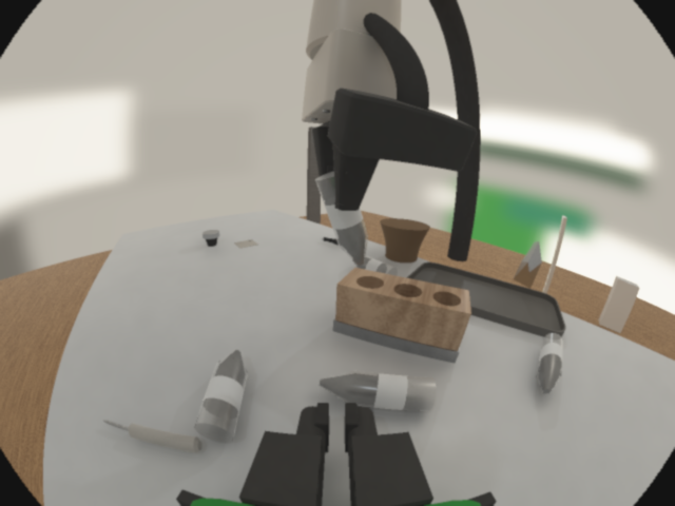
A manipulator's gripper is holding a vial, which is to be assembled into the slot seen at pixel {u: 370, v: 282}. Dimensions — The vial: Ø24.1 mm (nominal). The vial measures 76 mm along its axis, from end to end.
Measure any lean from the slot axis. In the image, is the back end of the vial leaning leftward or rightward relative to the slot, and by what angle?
Leftward, 18°

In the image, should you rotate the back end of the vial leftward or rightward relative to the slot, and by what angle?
Rightward, 18°

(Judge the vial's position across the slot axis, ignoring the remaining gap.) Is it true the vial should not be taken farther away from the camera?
No

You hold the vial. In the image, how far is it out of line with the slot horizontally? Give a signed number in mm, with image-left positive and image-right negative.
+9 mm

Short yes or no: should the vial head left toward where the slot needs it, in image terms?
No

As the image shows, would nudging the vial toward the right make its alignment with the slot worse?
No

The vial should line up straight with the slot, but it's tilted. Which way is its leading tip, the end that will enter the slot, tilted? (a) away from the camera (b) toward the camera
a

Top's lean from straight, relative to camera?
11° toward the camera.

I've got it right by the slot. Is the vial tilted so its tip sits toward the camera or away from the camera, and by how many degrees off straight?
Tip away from the camera, 11°
